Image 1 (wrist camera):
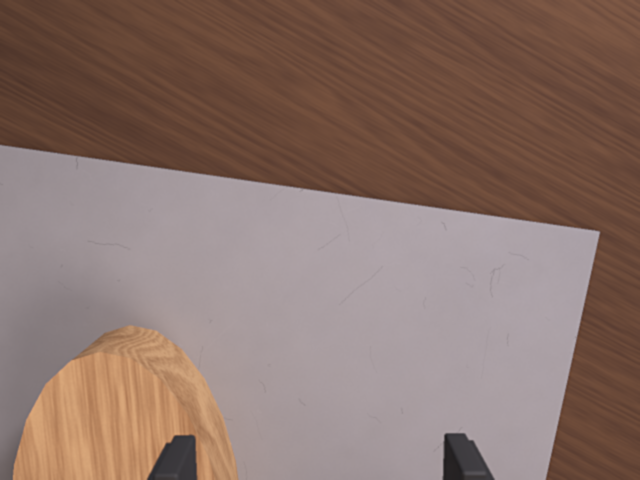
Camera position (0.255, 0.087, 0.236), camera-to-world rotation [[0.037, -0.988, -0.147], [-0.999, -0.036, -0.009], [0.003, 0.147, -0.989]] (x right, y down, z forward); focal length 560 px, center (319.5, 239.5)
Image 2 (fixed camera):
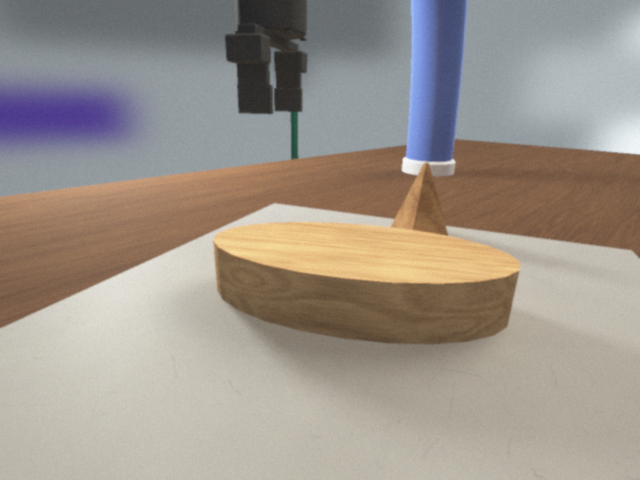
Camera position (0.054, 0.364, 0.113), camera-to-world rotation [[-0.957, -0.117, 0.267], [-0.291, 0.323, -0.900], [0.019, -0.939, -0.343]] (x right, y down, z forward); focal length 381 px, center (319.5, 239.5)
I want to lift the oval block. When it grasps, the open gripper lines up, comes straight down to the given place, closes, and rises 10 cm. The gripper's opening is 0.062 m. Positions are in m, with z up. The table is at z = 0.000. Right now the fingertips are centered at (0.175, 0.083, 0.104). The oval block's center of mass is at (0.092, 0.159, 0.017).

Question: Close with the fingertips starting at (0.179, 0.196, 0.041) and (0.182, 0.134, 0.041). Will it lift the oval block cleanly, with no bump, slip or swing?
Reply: No.
